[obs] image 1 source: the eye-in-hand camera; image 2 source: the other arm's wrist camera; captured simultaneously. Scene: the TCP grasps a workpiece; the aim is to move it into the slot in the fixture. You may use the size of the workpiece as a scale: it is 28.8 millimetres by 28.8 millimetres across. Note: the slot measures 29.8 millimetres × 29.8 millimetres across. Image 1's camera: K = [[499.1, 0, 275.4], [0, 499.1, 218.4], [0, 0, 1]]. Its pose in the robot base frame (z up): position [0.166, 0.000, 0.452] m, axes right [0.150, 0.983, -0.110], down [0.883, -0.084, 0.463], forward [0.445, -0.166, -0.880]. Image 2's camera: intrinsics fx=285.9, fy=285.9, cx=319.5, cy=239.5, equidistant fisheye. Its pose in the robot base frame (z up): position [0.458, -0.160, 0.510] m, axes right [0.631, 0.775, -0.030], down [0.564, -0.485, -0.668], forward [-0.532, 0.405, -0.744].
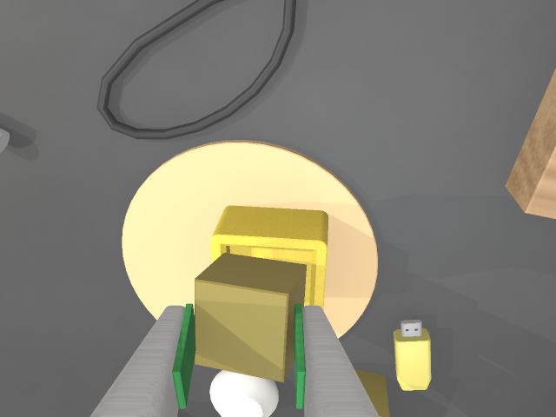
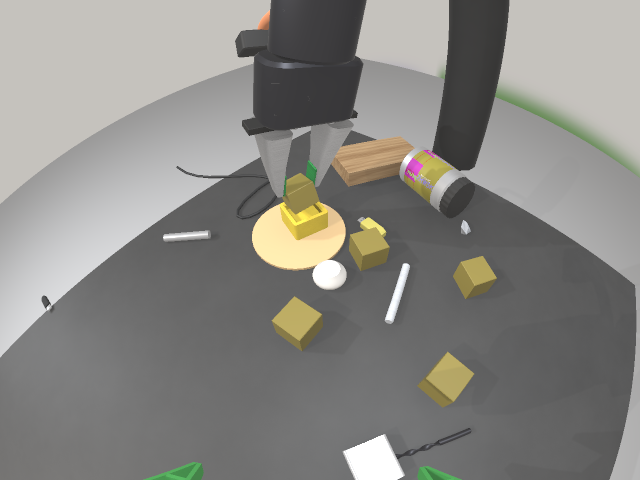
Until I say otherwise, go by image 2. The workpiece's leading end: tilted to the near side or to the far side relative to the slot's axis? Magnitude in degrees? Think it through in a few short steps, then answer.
If it were straight, the workpiece would be seen about 50° from end-on
It's seen about 57° from end-on
Its tail end leans 57 - 50 = 7° to the far side, so its leading end points to the near side
Answer: near side, 7°
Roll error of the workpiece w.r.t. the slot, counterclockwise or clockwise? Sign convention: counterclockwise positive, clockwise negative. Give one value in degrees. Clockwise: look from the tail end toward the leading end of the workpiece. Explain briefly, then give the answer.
Across its leading end, its midline runs from [290, 208] to [313, 196]
Matched to the slot, that would run from [290, 208] to [313, 196]
So it's rolled about 0°
Answer: 0
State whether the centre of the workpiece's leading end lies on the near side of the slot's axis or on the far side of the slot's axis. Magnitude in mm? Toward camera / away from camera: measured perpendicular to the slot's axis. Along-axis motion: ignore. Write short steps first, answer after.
Image 2: leading end at [301, 202], slot at [303, 207]
Image 1: leading end at [263, 297], slot at [268, 286]
Let g be the gap along the axis, d the offset away from image 2's camera, and s the offset to the right in image 2
s ≈ -0.9 mm
In image 2 it looks 5.5 mm out along the axis: 0.75 g + 0.66 d = 5.5
In image 1 it looks 3.8 mm out along the axis: 0.59 g - 0.78 d + 0.2 s = 3.8
Solving: g = 7.1 mm, d = 0.3 mm
Answer: far side, 0.3 mm
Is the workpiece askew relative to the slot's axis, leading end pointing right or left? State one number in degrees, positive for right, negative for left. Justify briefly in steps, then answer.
Leading end at [301, 202]
20 mm back along its center line: [295, 187]
If it were straight, that would be at [300, 187]
The difference has a component of 4.6 px left
At about 0.99 px/mm, that's 4.6 / 0.99 = 4.6 mm
Its tail end leans asin(4.6 / 20) = 13° that way, so its leading end points right
Answer: +13
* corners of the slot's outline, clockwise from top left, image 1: [225, 248], [311, 253], [308, 323], [228, 317]
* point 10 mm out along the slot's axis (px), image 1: [264, 304]
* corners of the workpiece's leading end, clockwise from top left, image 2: [285, 203], [307, 191], [319, 201], [295, 214]
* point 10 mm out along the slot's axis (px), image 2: [302, 200]
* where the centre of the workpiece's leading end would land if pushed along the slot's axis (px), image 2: [302, 207]
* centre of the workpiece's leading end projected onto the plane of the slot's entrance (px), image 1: [265, 285]
